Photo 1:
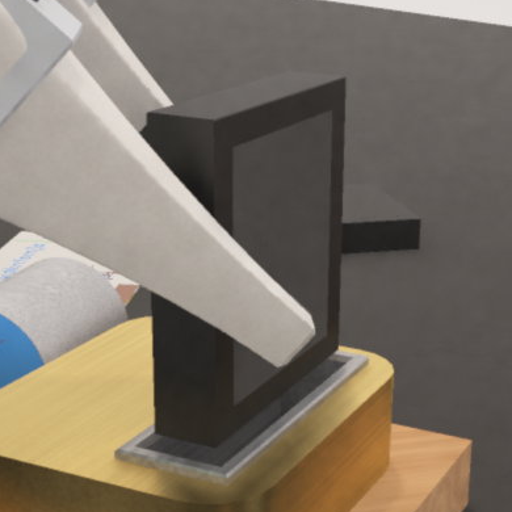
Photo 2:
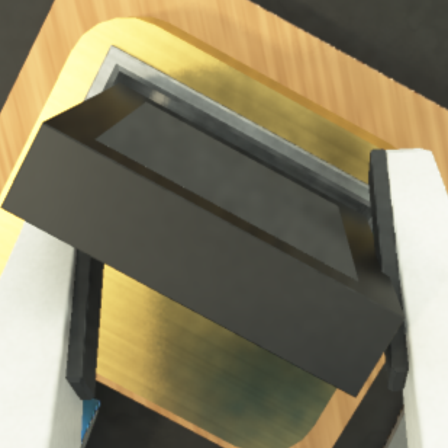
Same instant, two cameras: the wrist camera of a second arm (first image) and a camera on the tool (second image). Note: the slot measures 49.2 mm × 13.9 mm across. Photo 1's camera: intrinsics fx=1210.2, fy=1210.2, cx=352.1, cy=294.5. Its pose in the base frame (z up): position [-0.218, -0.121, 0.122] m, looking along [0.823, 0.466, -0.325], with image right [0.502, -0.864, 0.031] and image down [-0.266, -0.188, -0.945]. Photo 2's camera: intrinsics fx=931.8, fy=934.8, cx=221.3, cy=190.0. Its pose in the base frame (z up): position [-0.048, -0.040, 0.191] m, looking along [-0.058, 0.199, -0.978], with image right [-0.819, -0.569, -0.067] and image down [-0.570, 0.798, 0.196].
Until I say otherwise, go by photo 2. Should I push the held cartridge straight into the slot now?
Yes. It's lined up and straight, so guide it straight in.

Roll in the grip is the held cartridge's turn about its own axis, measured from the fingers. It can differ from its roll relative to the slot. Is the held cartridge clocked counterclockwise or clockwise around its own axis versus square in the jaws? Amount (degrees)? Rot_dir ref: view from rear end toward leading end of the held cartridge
32 degrees clockwise
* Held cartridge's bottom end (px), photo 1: (254, 388)
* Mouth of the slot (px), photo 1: (253, 397)
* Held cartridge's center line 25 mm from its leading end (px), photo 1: (254, 251)
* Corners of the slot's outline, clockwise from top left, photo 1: (142, 445), (281, 345), (347, 358), (218, 463)
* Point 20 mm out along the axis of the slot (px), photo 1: (254, 289)
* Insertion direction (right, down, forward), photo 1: [-0.03, 0.95, 0.32]
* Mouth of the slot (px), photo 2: (228, 177)
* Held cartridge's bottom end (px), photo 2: (227, 178)
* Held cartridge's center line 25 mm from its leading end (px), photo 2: (217, 211)
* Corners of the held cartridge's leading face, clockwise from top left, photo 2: (120, 82), (365, 215), (332, 272), (90, 141)
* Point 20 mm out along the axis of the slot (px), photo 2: (220, 201)
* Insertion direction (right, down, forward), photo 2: [0.07, -0.20, 0.98]
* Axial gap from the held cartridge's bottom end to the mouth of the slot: 2 mm
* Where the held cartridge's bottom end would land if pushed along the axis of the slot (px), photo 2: (228, 176)
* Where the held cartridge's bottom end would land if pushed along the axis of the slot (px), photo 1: (254, 397)
